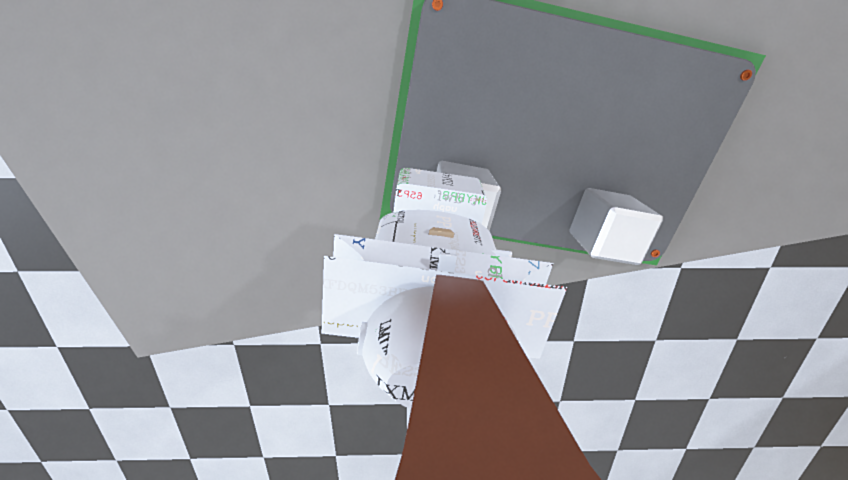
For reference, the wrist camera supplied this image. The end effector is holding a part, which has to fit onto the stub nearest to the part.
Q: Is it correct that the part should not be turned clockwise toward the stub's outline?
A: No
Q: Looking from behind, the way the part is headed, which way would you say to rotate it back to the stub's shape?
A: Clockwise.
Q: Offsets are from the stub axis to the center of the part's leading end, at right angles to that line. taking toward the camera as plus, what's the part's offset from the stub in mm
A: +6.7 mm
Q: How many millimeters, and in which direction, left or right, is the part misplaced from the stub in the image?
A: 11.5 mm, left
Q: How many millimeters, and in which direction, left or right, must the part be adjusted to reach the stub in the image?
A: 11.5 mm, right
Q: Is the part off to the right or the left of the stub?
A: It's off to the left.
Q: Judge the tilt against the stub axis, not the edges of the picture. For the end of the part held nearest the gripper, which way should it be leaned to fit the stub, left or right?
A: right
